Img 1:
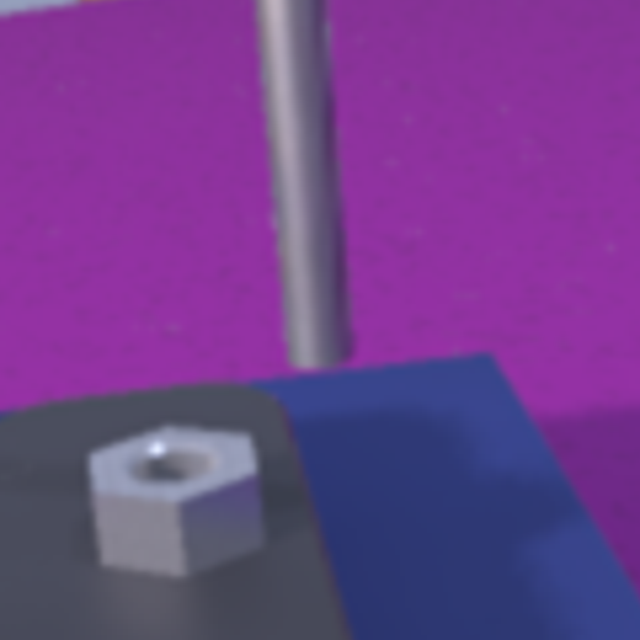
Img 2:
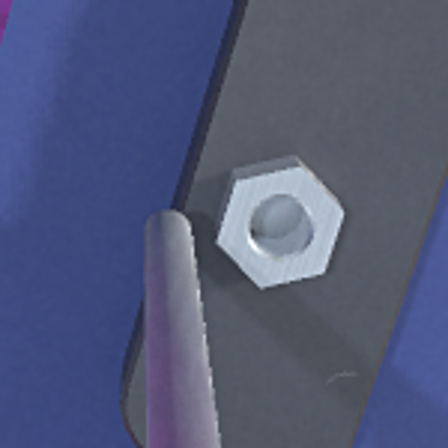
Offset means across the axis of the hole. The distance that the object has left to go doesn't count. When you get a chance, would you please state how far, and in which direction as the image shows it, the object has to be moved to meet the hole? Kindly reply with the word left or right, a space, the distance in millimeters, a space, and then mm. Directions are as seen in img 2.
right 17.0 mm

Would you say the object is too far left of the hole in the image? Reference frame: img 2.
Yes

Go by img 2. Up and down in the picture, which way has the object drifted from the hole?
Up

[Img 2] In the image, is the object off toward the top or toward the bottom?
Top
